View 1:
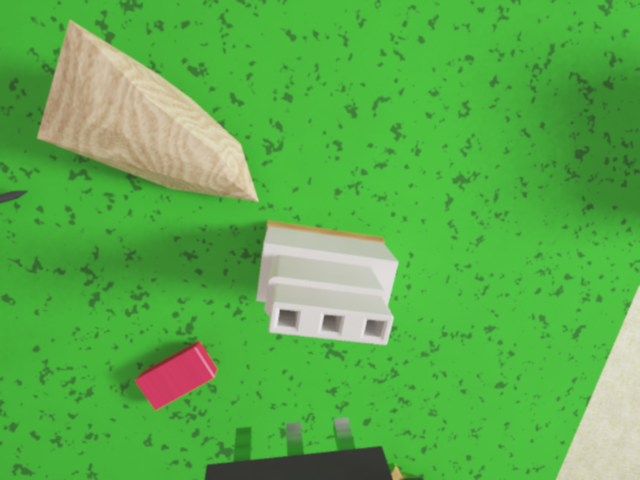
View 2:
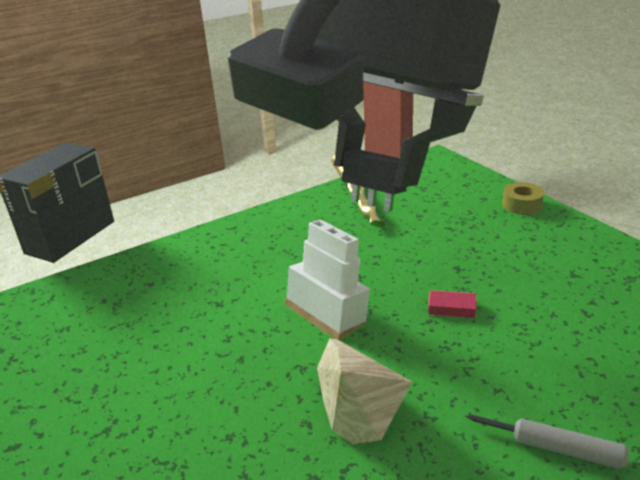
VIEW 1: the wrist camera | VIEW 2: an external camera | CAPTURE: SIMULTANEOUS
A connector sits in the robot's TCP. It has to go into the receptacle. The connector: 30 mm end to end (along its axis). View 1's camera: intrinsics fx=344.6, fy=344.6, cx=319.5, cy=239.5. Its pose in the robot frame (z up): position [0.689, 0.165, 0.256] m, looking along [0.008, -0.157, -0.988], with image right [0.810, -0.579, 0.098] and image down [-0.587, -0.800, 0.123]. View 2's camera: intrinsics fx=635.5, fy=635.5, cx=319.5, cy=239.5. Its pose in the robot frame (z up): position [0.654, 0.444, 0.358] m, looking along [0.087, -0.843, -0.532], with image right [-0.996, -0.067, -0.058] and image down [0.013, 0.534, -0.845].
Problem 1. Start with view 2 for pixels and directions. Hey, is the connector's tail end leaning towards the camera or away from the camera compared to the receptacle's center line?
Away

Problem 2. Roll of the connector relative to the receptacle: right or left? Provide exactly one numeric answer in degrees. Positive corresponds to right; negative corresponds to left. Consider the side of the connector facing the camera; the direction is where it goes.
+8

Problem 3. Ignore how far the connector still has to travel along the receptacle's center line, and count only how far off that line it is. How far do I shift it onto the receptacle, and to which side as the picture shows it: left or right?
20 mm to the left
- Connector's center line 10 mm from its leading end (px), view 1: (296, 467)
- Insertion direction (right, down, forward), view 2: [-0.07, 0.90, 0.43]
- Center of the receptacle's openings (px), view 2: (333, 230)
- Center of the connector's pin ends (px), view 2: (371, 205)
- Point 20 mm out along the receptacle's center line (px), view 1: (340, 373)
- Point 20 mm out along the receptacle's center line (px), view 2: (336, 198)
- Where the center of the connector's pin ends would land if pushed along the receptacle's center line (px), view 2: (368, 226)
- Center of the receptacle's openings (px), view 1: (331, 324)
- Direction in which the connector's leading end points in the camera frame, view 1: [-0.14, -0.38, 0.91]
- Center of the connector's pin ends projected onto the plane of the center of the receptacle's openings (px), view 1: (293, 389)

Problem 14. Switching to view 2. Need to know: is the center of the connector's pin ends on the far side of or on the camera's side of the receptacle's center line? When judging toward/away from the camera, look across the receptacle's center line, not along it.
Far side

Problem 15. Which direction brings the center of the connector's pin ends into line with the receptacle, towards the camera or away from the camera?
Towards
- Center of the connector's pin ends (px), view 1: (293, 427)
